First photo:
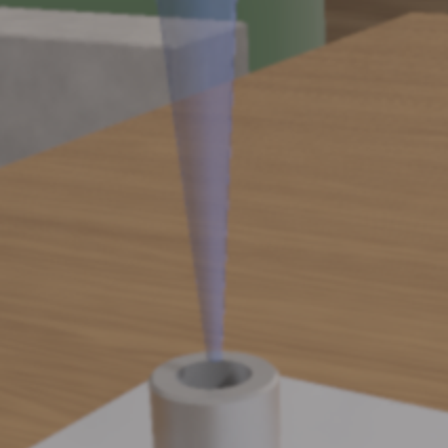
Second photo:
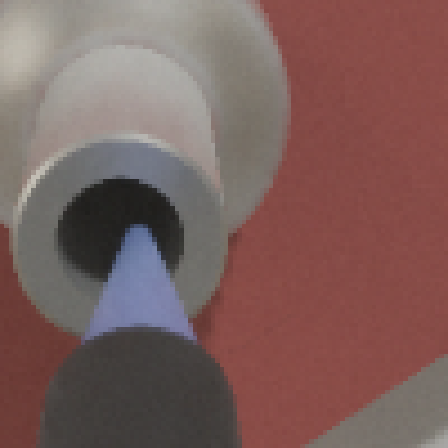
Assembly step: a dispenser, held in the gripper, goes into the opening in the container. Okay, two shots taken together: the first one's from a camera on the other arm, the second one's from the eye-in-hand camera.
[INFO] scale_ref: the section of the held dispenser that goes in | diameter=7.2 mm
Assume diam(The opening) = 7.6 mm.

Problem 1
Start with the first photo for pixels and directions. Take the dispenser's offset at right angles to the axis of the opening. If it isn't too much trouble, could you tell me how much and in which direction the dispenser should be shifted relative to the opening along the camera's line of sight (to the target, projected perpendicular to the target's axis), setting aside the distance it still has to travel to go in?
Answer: 1.3 mm away from the camera
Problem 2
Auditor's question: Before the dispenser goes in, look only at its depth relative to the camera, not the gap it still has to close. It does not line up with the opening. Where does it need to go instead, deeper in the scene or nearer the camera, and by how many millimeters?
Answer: Deeper in the scene, 1.3 mm
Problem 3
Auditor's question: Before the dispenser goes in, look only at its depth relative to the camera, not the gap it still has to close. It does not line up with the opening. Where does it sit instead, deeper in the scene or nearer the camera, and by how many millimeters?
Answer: Nearer the camera, 1.3 mm
